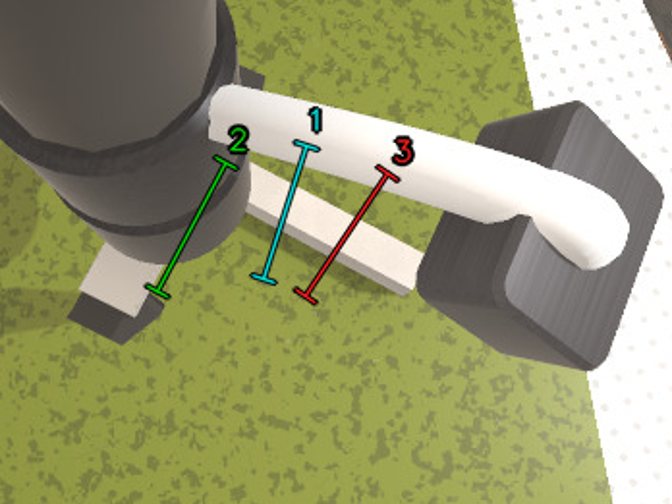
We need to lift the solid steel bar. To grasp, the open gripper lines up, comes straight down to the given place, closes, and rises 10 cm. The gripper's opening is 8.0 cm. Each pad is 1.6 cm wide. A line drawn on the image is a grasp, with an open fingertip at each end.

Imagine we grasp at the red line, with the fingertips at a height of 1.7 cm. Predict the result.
It's held firmly, and lifts cleanly.
